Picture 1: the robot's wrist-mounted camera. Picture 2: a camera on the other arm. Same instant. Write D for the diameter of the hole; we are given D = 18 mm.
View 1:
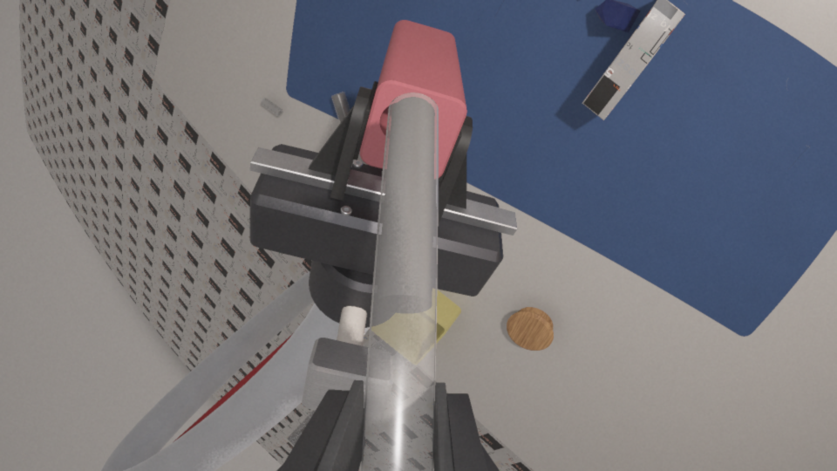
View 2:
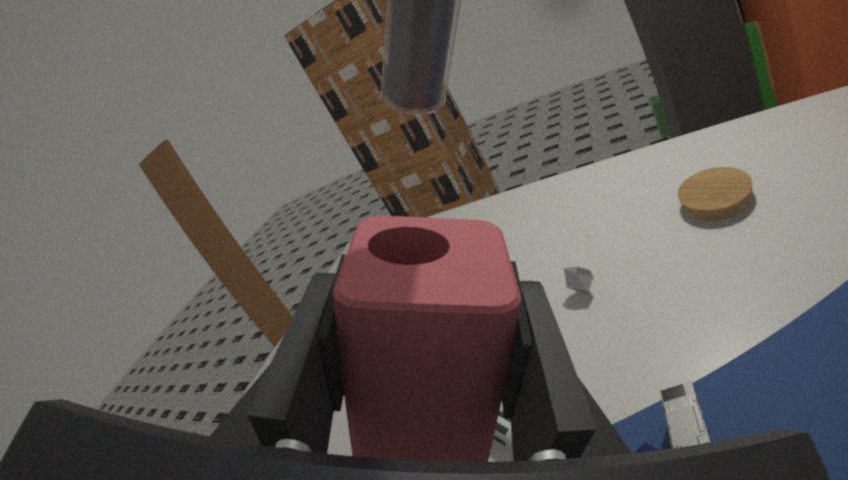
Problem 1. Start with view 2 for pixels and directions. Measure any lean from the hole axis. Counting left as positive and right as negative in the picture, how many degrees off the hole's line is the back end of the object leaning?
-4°
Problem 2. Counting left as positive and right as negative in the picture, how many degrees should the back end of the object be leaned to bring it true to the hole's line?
4°
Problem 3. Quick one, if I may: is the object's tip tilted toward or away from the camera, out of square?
Away
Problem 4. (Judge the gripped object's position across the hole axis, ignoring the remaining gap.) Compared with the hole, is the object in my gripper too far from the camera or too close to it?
It's too far from the camera.
